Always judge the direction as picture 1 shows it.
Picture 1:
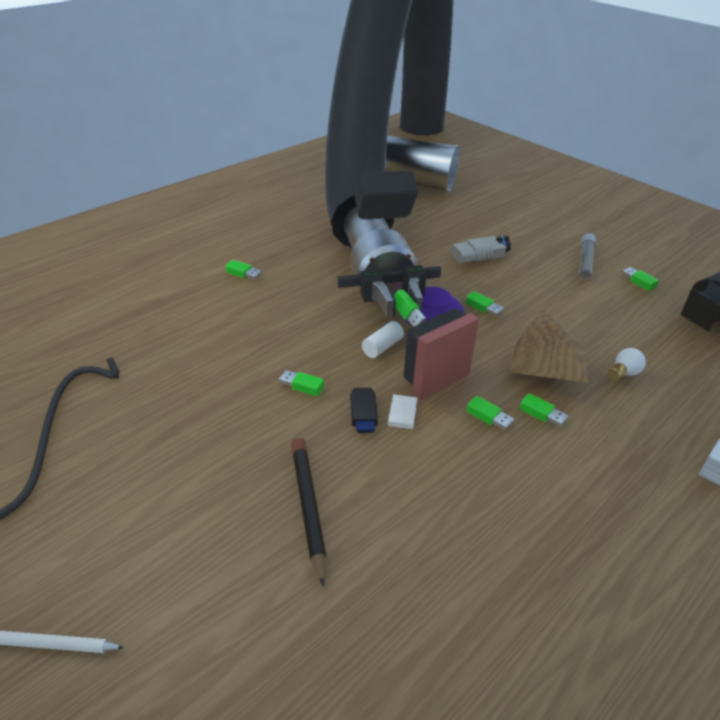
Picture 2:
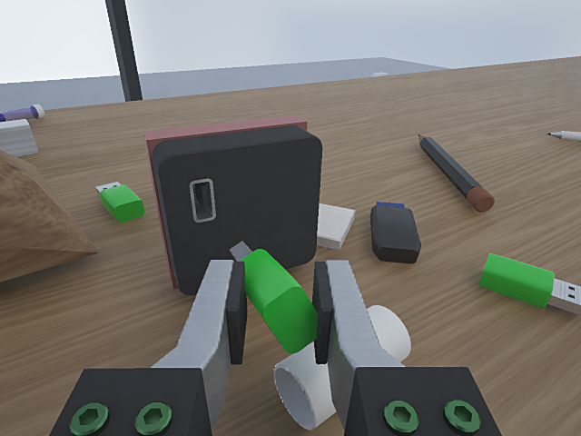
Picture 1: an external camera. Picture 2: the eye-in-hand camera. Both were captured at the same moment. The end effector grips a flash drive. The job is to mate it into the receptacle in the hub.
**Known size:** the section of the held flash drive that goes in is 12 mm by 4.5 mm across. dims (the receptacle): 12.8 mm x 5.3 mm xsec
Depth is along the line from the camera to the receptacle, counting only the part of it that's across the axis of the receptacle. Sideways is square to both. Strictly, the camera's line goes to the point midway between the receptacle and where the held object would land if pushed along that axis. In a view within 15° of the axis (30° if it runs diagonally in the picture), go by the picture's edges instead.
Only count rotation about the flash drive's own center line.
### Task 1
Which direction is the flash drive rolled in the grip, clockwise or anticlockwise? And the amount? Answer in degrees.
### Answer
clockwise, 29°
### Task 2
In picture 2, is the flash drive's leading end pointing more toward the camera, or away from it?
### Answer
away
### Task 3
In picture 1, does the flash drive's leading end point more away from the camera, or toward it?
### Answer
toward
